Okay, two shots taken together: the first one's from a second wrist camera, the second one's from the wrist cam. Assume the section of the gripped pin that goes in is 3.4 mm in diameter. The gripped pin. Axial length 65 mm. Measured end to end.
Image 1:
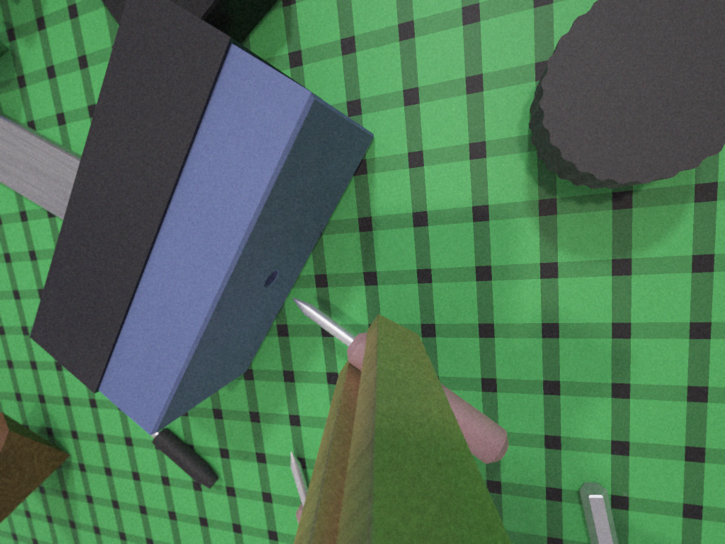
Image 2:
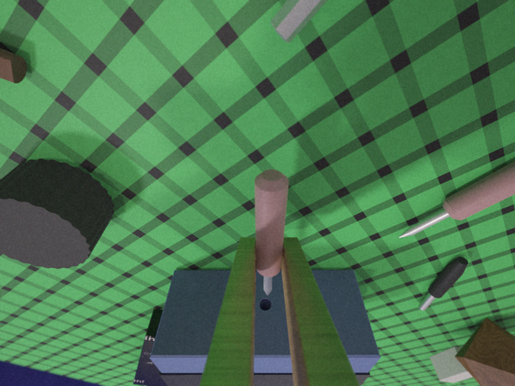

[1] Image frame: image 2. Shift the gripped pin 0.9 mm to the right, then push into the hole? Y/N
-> No. That move goes the wrong way. Shift the gripped pin 0.9 mm to the left. Then push it straight in.
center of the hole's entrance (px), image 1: (271, 279)
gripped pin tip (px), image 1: (293, 298)
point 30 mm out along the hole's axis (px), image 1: (360, 343)
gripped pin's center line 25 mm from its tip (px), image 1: (367, 353)
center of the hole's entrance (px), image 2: (265, 304)
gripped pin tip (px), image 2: (267, 295)
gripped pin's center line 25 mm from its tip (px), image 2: (268, 261)
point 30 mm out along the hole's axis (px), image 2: (266, 266)
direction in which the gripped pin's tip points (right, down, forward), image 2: [0.00, 0.75, 0.66]
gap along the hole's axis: 8.0 mm
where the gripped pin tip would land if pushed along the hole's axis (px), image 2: (267, 304)
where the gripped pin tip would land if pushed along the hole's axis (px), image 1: (270, 281)
